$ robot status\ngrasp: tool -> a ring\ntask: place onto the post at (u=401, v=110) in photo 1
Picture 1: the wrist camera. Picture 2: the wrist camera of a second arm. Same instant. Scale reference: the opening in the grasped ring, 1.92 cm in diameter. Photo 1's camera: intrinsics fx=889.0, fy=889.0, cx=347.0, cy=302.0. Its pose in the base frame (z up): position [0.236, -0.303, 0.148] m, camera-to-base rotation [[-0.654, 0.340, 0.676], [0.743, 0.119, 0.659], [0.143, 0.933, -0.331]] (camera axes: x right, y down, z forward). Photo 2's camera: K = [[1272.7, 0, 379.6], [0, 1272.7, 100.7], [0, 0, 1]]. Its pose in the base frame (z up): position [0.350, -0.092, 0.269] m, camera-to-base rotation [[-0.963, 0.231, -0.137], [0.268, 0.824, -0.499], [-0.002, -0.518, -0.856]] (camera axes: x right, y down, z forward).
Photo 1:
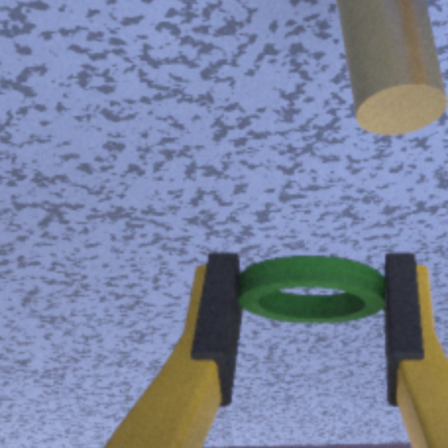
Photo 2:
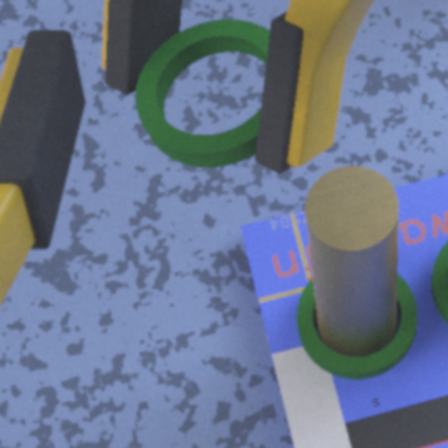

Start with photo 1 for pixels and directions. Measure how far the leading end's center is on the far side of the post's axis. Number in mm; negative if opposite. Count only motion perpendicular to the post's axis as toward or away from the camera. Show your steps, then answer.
Photo 1: leading end at (312, 279), post at (401, 110)
Photo 2: leading end at (221, 99), post at (351, 207)
Let g be the gap along the axis, d the offset away from photo 1's camera, and s the offset to the right in photo 1
s ≈ -21.0 mm
In photo 1 it looks 25.8 mm out along the axis: 0.86 g + 0.51 d + 0.04 s = 25.8
In photo 2 it looks 18.5 mm out along the axis: 0.45 g - 0.76 d - 0.47 s = 18.5
Solving: g = 27.9 mm, d = 5.2 mm
=> 5.2
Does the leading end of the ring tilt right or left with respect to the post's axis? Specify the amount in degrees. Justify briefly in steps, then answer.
Leading end at (312, 279)
10 mm back along its center line: (311, 333)
If it were straight, that would be at (319, 331)
The difference has a component of 8.8 px left
At about 5.66 px/mm, that's 8.8 / 5.66 = 1.6 mm
Its tail end leans asin(1.6 / 10) = 9° that way, so its leading end points right
=> 9° right
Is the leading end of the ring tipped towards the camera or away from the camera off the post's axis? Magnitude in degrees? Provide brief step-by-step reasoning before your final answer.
If it were straight, the ring would be seen about 69° from end-on
It's seen about 72° from end-on
Its tail end leans 72 - 69 = 3° away from the camera, so its leading end points towards the camera
=> 3° towards
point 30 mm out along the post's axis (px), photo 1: (430, 260)
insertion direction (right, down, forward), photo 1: [-0.14, -0.93, 0.33]
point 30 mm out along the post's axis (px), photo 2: (347, 123)
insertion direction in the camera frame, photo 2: [0.00, 0.52, 0.86]
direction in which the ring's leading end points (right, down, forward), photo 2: [0.16, 0.55, 0.82]
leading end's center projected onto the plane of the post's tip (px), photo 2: (238, 179)
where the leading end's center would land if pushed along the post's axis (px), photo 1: (293, 143)
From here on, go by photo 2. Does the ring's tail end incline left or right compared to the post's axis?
left
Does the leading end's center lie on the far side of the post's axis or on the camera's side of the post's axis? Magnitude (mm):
8.7 mm to the far side
